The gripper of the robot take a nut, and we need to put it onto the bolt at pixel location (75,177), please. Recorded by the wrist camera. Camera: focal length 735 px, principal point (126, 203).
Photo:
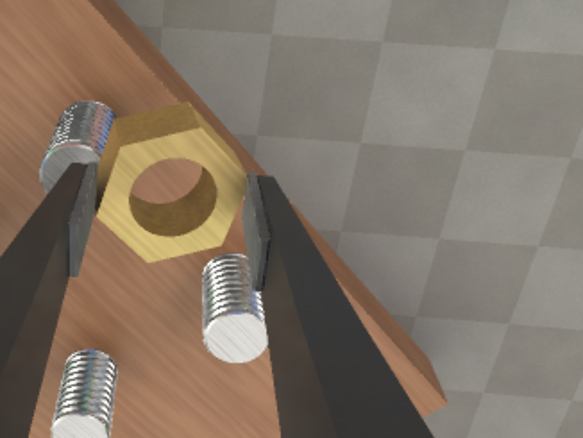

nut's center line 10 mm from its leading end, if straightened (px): (160, 190)
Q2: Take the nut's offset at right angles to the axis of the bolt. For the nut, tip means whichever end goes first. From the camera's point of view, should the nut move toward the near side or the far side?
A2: Toward the far side.
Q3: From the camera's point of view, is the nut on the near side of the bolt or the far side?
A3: The near side.
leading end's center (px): (162, 167)
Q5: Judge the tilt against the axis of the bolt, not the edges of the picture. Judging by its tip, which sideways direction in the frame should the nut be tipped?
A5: Right
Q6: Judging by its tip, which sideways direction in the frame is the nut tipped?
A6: Left
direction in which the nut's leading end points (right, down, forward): [-0.11, -0.47, 0.88]
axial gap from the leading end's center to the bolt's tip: 4.0 mm
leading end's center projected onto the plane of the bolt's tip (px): (162, 158)
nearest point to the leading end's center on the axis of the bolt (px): (72, 186)
